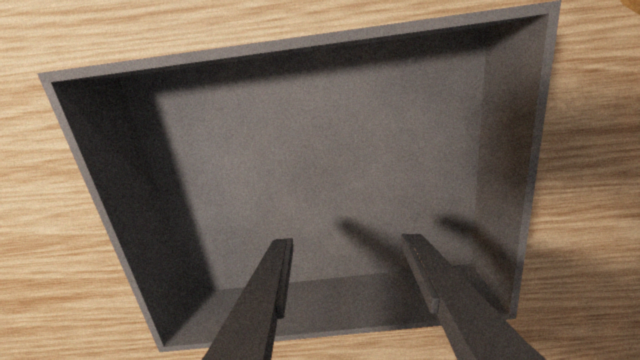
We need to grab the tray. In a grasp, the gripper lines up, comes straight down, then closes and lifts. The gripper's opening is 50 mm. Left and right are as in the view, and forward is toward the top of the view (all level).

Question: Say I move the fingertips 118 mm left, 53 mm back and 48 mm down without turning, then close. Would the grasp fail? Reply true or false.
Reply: false

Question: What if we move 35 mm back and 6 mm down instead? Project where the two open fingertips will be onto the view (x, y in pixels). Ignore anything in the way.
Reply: (296, 293) and (391, 289)

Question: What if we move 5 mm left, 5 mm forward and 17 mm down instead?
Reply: (286, 217) and (384, 213)

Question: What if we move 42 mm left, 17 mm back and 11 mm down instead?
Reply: (216, 259) and (311, 256)

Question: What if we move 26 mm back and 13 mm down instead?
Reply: (296, 271) and (390, 268)

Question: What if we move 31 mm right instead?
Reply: (359, 243) and (467, 239)

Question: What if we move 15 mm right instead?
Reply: (326, 243) and (433, 239)

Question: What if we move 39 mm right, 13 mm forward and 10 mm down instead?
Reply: (374, 209) and (479, 205)

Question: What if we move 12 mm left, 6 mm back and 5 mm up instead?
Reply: (265, 260) and (375, 256)
